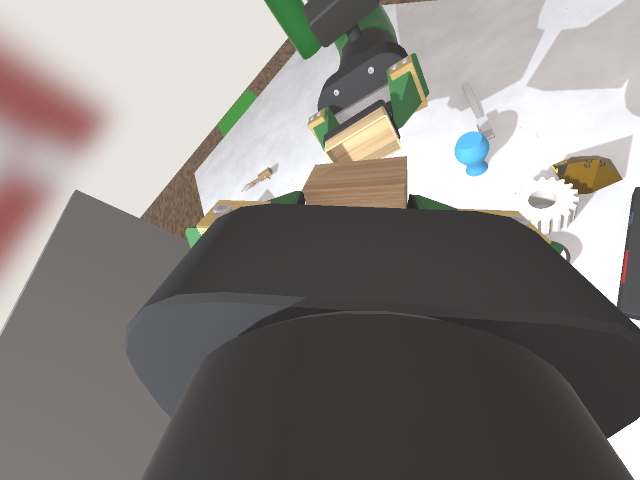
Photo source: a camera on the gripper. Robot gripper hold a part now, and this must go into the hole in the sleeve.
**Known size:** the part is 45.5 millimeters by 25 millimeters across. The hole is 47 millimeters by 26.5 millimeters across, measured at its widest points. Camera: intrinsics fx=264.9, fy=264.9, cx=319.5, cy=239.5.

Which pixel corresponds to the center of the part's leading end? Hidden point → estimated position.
(361, 181)

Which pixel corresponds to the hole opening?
(362, 150)

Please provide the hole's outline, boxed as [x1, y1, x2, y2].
[325, 116, 400, 177]

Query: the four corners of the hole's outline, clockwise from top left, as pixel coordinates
(325, 152), (385, 116), (400, 147), (344, 177)

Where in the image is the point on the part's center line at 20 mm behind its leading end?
(355, 204)

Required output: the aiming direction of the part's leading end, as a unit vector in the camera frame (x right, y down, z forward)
[0.25, -0.69, 0.68]

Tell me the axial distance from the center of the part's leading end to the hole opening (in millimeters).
63.9 mm

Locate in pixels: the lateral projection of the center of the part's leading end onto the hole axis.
(370, 206)

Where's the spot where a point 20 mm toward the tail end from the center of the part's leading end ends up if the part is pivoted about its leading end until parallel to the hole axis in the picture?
(364, 206)

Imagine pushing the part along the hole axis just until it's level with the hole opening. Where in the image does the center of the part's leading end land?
(355, 127)

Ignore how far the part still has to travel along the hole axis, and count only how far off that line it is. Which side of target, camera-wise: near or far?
Near.

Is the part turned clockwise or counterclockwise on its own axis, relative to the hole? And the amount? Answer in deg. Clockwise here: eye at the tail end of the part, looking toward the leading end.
Clockwise, 20°

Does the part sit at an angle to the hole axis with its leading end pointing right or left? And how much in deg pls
Right, 12°

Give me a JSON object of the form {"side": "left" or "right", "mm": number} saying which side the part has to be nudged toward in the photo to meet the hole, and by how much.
{"side": "right", "mm": 3.1}

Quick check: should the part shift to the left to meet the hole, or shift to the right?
It should shift to the right.

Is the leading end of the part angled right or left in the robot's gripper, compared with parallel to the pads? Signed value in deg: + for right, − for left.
+9

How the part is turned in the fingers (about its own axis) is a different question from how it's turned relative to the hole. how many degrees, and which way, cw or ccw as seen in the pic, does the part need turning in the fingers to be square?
12° cw

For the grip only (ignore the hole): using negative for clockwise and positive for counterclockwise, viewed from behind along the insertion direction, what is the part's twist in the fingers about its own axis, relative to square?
12°

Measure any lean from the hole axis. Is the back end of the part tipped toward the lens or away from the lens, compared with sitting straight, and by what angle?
Toward the lens, 5°

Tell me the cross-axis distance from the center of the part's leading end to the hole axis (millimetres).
17.9 mm
